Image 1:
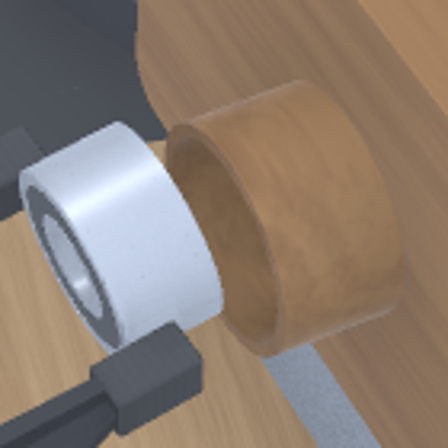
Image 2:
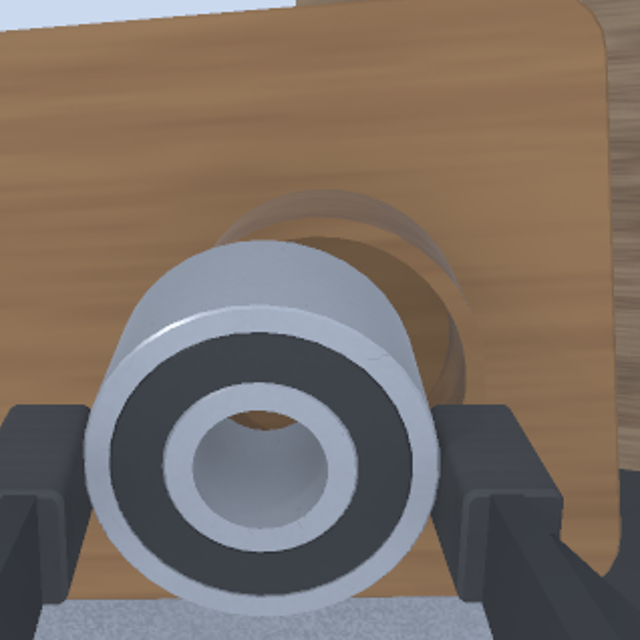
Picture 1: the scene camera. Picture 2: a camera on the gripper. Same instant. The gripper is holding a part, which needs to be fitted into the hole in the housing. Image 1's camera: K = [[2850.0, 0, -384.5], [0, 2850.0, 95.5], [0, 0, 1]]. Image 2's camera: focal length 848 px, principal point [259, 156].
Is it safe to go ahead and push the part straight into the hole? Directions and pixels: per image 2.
Not yet. Tilt the part's back end 5° left and 7° to the near side, pivoting on its leading end. Move the part 7.1 mm right and 1.1 mm to the far side. Then slide it straight in.
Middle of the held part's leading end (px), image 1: [165, 218]
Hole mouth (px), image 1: [223, 240]
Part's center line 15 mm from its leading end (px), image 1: [88, 258]
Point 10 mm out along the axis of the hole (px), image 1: [170, 260]
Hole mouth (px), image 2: [321, 375]
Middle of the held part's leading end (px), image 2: [264, 380]
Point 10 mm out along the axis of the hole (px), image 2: [319, 407]
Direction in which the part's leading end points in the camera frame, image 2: [0.03, -0.26, 0.97]
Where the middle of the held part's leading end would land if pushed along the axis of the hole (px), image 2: [270, 358]
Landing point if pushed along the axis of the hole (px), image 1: [205, 203]
